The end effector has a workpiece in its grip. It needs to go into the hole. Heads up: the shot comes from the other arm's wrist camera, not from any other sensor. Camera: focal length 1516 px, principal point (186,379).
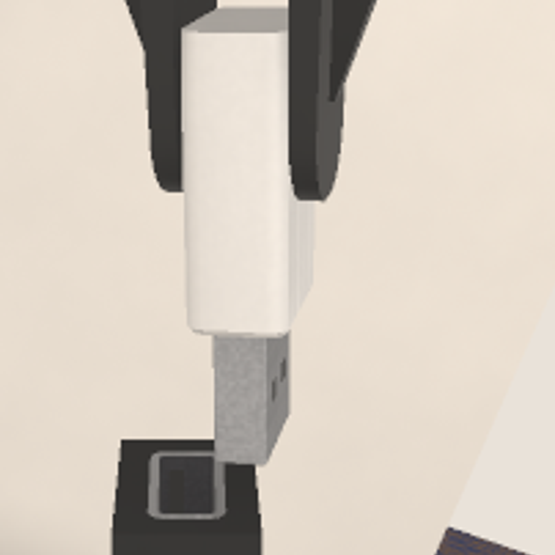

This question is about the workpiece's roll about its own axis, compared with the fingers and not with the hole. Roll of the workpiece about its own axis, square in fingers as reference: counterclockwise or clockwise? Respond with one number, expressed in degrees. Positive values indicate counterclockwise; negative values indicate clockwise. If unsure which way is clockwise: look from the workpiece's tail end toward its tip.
2
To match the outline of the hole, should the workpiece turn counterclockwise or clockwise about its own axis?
Counterclockwise
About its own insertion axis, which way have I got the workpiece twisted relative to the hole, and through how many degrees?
Clockwise, through 13 degrees.
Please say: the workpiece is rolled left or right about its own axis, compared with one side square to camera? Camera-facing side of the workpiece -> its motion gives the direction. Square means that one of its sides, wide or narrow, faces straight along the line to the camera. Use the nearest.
Left
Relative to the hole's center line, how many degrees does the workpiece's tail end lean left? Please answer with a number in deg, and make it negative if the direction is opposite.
1
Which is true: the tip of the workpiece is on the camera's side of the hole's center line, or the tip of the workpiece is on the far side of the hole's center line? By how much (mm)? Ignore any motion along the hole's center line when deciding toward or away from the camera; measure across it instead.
0.4 mm to the far side
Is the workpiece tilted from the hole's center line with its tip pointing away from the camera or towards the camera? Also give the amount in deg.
0°
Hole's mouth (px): (186,483)
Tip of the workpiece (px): (253,438)
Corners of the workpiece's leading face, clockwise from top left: (241,411), (290,414), (266,467), (214,463)
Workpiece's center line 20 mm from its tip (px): (252,217)
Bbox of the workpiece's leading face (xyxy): [214, 411, 290, 467]
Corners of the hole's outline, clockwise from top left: (160,455), (213,455), (216,514), (157,514)
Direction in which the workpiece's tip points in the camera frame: [0.02, 0.94, 0.35]
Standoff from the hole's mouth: 4.3 mm
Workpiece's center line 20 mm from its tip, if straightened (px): (257,217)
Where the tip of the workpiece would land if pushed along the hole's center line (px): (252,482)
